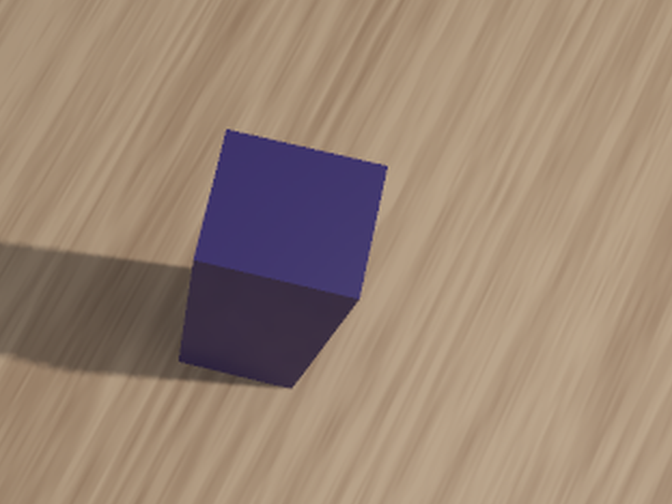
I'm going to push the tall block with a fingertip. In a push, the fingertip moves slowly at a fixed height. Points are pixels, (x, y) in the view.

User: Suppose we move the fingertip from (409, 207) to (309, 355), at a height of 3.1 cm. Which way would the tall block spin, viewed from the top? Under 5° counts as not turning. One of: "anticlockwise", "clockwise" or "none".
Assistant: clockwise
